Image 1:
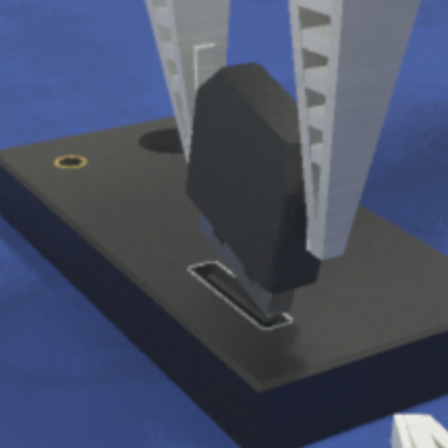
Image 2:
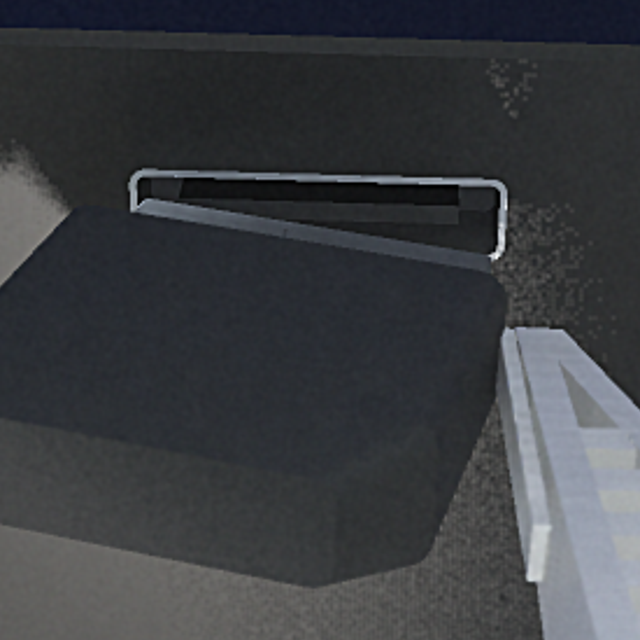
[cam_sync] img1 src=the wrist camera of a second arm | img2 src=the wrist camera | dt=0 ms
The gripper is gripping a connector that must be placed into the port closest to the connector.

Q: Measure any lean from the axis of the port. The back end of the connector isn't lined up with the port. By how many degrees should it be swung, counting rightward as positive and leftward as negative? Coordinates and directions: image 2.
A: +14°
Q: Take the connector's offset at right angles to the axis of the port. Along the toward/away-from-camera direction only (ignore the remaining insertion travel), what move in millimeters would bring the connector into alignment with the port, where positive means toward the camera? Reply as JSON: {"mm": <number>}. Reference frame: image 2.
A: {"mm": 1}
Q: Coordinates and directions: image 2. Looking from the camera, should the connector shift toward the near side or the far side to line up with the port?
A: Near side
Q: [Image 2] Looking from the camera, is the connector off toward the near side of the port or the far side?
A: Far side
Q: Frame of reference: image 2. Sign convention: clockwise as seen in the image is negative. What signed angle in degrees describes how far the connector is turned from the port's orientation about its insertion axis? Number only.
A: -2
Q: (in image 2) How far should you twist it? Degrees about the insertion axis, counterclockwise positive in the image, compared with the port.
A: +2
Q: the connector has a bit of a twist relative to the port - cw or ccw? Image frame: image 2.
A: cw
